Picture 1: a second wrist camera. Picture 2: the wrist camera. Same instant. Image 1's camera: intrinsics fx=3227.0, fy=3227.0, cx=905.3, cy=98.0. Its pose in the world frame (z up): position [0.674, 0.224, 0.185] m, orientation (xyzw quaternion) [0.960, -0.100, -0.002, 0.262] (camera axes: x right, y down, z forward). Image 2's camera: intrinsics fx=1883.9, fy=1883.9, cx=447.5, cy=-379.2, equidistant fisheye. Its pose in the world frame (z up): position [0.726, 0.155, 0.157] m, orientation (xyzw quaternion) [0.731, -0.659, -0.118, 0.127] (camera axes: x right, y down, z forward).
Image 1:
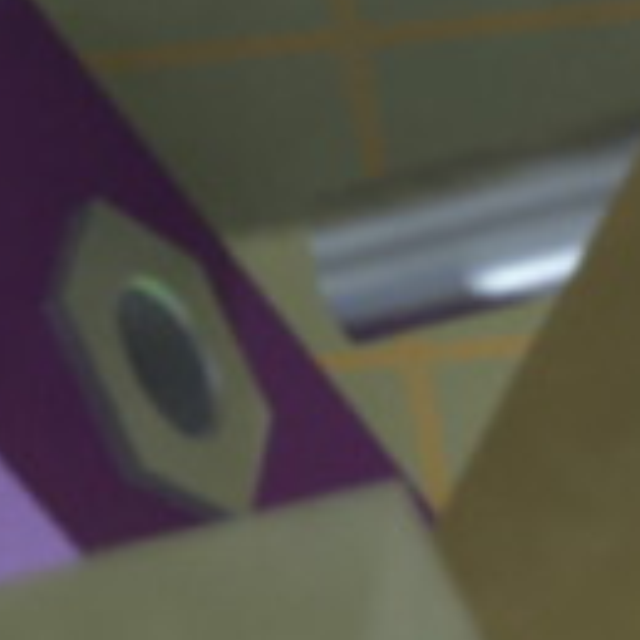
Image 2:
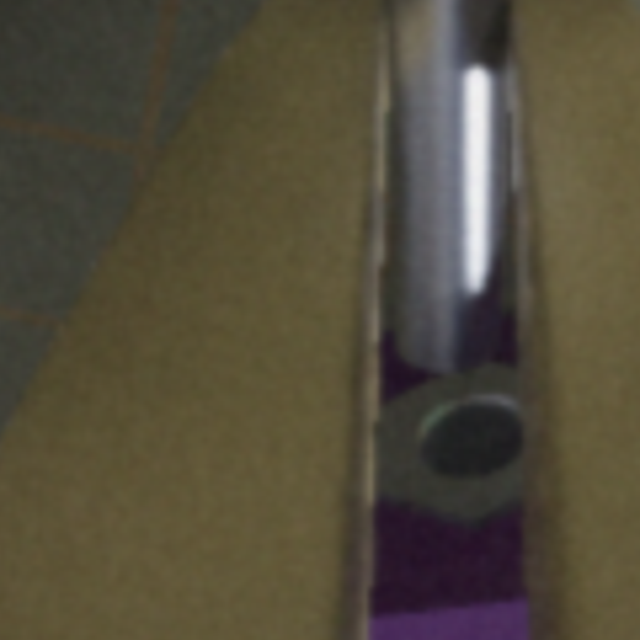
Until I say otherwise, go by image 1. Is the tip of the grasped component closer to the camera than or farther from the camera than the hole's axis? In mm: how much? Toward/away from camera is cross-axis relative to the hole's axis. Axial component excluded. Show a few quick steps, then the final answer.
Image 1: tip at (342, 267), hole at (171, 359)
Image 2: tip at (448, 335), hole at (473, 435)
Let g be the gap along the axis, d the offset away from image 1's camera, and s the offset downward in image 1
s ≈ -0.3 mm
In image 1 it looks 8.9 mm out along the axis: 0.91 g + 0.42 d = 8.9
In image 2 it looks 0.1 mm across the axis (right is positive): 0.6 d + 0.8 s = 0.1
Solving: g = 9.5 mm, d = 0.6 mm
So: 0.6 mm farther
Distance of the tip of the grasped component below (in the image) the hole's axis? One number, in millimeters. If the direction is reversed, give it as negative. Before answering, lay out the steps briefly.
Tip at (342, 267), hole at (171, 359)
Gap along the axis ≈ 9.5 mm
Pushed straight in, it lands at (173, 351)
Its miss has a component of 6.0 px up in the image
Scale that way ≈ 21.09 px/mm
Offset = 6.0 / 21.09 = 0.3 mm
So: -0.3
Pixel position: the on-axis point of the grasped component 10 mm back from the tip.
(543, 215)
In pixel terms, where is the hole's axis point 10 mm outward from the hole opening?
(350, 270)
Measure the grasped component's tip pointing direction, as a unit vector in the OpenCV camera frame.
[-0.96, 0.25, 0.15]
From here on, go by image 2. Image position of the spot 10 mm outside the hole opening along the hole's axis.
(446, 336)
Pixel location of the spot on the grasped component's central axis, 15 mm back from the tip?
(448, 173)
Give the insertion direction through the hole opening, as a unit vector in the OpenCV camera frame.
[0.20, 0.92, 0.33]
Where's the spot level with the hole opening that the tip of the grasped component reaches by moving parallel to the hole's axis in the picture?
(473, 429)
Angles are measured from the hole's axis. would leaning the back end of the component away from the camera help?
yes
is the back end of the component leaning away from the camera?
no
